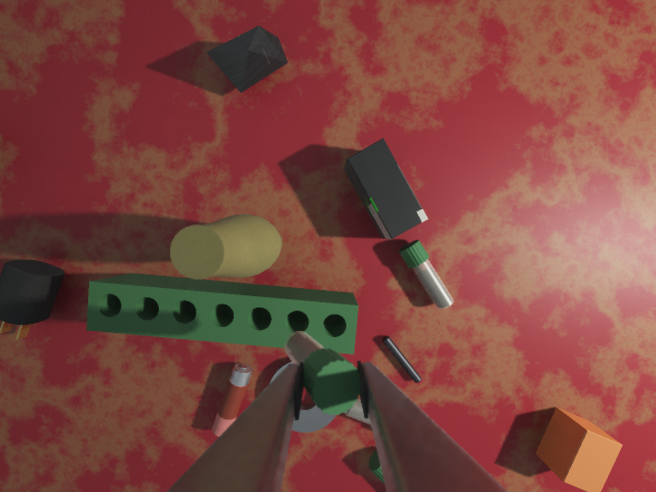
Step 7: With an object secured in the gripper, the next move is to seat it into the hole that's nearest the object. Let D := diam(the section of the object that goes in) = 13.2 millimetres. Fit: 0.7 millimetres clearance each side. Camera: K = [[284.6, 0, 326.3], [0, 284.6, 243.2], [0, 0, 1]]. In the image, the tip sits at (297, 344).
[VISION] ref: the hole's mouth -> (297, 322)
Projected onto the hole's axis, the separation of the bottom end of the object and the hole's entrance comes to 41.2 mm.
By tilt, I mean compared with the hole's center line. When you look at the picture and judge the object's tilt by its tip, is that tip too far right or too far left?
The tip is too far left.
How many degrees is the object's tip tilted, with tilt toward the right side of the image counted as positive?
-17°
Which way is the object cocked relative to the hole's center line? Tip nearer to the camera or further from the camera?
further
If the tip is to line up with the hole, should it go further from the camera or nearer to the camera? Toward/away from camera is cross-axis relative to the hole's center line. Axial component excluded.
further
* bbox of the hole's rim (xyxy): [285, 310, 308, 333]
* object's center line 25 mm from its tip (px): (313, 360)
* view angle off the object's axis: 21°
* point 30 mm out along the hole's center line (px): (291, 340)
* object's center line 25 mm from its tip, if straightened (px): (291, 369)
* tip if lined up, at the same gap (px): (288, 348)
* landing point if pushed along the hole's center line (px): (304, 318)
